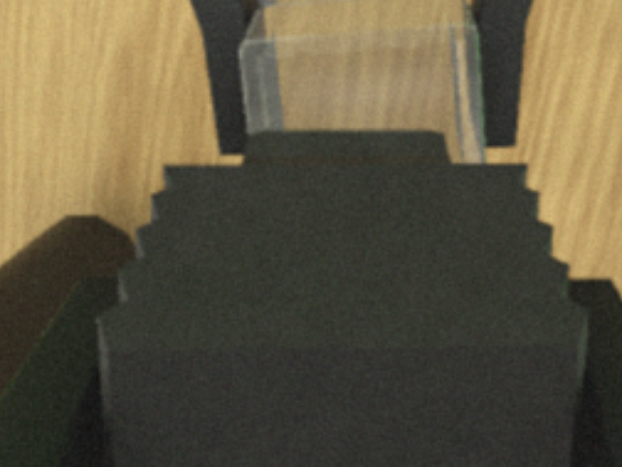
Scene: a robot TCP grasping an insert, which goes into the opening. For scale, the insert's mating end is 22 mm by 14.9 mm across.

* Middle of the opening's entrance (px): (365, 118)
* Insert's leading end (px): (346, 181)
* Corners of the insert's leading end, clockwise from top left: (264, 130), (429, 129), (426, 230), (265, 232)
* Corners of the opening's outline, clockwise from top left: (261, 60), (456, 45), (465, 175), (275, 189)
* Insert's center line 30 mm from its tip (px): (345, 381)
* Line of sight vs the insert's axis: 31°
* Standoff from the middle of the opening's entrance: 10.6 mm
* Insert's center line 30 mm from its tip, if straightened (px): (332, 377)
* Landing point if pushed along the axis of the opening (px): (349, 138)
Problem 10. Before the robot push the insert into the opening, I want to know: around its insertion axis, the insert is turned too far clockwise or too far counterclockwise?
Too far clockwise
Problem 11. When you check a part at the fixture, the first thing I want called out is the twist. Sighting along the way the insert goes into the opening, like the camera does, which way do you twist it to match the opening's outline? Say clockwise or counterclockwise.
counterclockwise
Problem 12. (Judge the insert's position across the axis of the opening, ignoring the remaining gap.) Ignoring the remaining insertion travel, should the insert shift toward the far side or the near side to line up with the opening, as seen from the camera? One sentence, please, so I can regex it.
It should shift toward the near side.
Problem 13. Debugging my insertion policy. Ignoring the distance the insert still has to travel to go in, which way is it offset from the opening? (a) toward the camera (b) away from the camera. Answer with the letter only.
b
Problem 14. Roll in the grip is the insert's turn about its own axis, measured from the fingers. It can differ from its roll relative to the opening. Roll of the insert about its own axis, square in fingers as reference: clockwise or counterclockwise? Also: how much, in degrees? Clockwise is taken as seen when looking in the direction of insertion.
Clockwise, 1°
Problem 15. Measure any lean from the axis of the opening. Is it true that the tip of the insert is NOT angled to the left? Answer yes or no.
no
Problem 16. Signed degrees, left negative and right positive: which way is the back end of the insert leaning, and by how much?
+2°
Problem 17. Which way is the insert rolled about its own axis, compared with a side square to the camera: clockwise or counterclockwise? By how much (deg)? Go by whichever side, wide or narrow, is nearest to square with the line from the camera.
0°
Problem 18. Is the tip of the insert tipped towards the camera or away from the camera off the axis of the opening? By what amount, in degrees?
Towards, 1°
